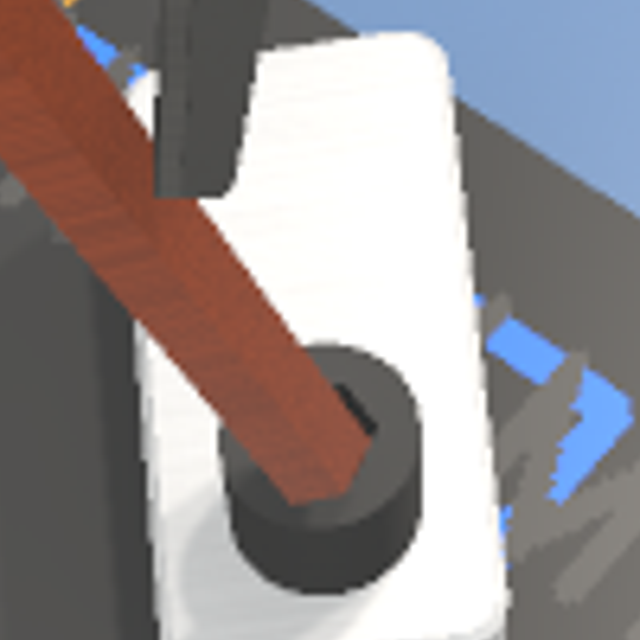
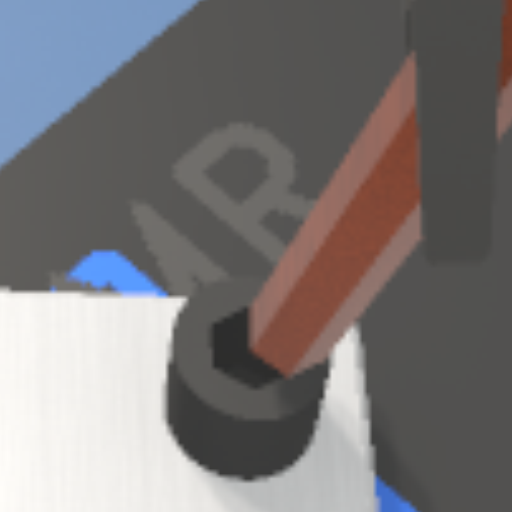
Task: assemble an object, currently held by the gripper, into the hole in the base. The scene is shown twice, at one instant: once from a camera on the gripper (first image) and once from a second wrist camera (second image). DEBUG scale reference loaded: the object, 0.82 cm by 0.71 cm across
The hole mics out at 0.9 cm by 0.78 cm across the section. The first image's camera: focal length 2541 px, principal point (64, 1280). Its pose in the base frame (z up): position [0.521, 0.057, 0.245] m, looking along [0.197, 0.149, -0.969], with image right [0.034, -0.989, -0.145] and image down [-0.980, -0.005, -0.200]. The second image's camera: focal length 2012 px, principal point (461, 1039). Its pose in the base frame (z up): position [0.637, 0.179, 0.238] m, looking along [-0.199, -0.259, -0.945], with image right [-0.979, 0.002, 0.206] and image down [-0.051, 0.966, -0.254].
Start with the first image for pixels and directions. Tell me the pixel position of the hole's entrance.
(318, 435)

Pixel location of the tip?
(318, 454)

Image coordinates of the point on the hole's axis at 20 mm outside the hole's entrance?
(304, 279)

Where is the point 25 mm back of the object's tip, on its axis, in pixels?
(206, 311)

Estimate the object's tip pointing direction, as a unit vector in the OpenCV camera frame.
[0.38, 0.07, 0.92]

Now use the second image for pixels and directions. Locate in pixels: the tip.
(287, 335)

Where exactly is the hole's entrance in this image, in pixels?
(252, 347)

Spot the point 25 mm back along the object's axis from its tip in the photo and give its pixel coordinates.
(360, 231)

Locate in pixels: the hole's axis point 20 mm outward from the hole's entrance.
(277, 211)

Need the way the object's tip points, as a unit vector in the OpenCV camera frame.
[-0.32, 0.01, 0.95]

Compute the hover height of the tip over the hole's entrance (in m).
0.0025 m

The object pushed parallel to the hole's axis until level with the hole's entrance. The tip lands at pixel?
(284, 350)

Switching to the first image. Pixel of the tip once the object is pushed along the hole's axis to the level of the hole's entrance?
(319, 472)

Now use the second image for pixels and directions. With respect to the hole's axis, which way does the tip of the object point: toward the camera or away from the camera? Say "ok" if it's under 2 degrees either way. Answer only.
away

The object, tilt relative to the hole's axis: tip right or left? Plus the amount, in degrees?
left, 9.1 degrees

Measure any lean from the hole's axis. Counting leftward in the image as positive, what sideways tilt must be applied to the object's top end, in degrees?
9.1°
